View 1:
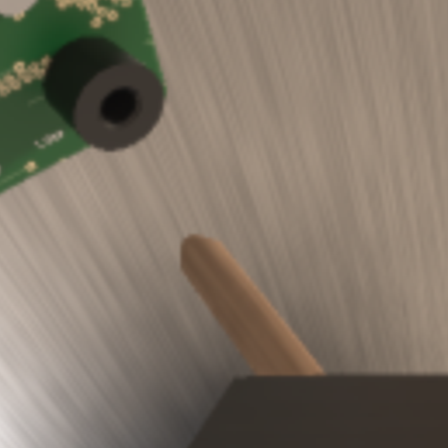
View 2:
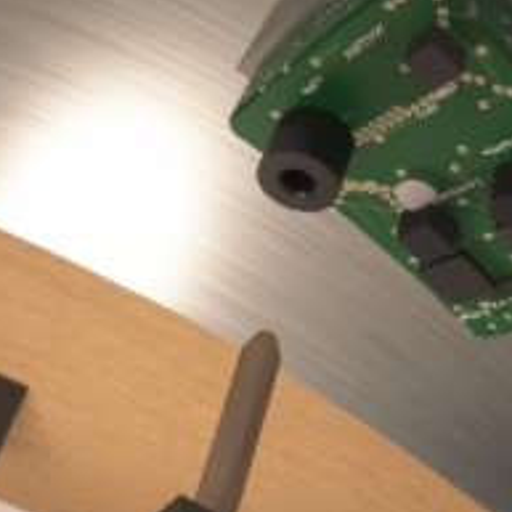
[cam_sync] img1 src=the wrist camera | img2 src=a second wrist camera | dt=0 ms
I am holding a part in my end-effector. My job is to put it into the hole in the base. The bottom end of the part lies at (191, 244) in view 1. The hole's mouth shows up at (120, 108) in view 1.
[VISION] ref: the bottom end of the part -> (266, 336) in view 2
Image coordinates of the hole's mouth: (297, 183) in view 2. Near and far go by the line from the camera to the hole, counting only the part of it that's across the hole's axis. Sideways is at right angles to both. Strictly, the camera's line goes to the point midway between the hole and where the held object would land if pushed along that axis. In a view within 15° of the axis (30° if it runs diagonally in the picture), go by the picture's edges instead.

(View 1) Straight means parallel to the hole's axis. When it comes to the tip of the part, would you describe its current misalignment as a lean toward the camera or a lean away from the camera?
Away

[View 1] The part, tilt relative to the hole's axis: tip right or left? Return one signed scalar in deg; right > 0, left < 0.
4

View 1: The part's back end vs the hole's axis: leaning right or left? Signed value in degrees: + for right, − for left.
-4
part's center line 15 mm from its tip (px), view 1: (256, 329)
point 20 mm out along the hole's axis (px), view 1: (190, 171)
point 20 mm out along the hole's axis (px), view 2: (260, 275)
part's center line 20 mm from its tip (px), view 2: (224, 478)
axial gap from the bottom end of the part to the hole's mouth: 32.6 mm
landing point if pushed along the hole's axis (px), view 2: (328, 168)
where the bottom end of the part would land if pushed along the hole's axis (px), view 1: (74, 124)

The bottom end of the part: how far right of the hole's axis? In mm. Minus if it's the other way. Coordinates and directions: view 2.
3.5
